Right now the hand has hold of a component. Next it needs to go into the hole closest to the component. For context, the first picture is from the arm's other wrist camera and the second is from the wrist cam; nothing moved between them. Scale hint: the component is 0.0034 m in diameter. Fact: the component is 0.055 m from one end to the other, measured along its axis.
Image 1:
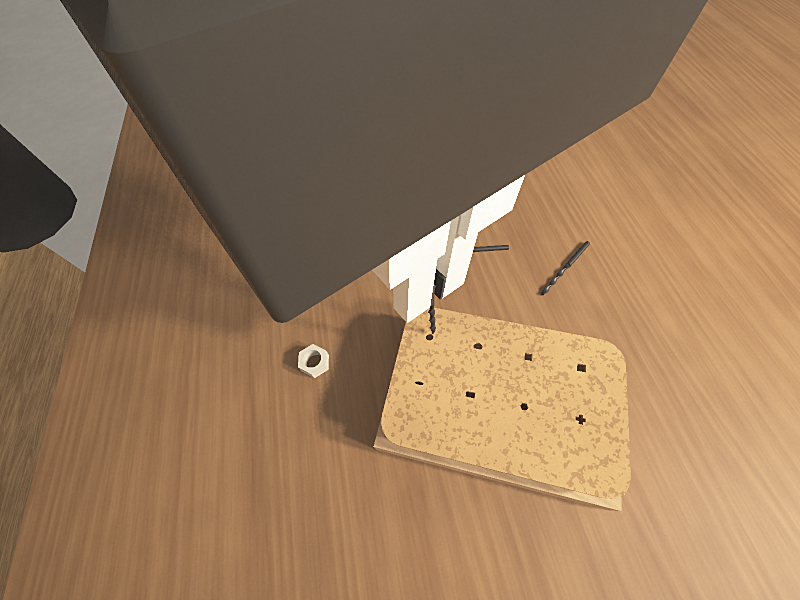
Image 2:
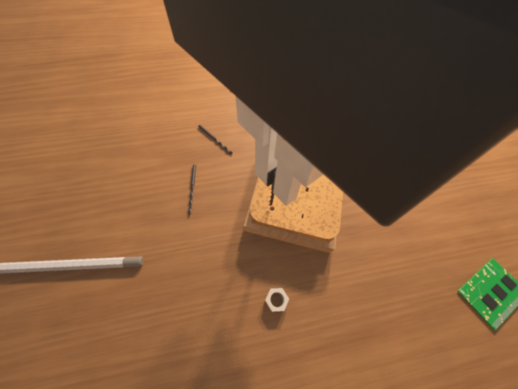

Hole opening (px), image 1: (429, 336)
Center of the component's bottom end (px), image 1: (432, 331)
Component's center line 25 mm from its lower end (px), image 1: (431, 308)
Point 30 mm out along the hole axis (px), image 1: (430, 311)
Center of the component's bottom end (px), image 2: (270, 204)
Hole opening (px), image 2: (272, 208)
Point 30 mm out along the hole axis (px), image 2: (276, 192)
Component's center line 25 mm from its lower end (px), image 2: (272, 192)
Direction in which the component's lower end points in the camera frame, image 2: [0.00, 0.40, 0.91]
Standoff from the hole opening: 3.4 mm
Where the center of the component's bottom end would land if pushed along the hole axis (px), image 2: (270, 206)
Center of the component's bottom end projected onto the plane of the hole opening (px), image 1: (432, 333)
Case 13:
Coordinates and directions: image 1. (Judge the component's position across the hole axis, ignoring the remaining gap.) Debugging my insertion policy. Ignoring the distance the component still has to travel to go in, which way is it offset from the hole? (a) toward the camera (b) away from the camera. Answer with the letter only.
b
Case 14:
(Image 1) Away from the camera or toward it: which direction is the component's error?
Away from the camera.
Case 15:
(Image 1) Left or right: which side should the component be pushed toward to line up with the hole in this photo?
left
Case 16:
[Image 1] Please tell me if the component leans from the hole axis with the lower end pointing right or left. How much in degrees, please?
Right, 3 degrees
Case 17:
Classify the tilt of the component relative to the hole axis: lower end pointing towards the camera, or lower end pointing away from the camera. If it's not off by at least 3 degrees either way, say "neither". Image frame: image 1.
neither
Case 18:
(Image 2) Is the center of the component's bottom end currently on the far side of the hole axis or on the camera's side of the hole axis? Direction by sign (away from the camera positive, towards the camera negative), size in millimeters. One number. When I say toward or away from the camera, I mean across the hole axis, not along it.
1.3
